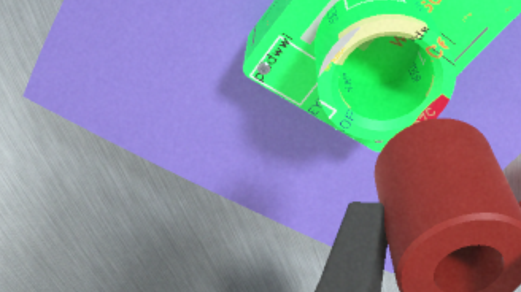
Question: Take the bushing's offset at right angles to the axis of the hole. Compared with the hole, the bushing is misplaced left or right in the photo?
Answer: Right

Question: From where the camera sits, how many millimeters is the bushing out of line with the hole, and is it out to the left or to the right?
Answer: 3.8 mm, to the right

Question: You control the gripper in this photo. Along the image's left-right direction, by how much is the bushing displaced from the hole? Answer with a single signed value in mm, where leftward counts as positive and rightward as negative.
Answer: -3.8 mm
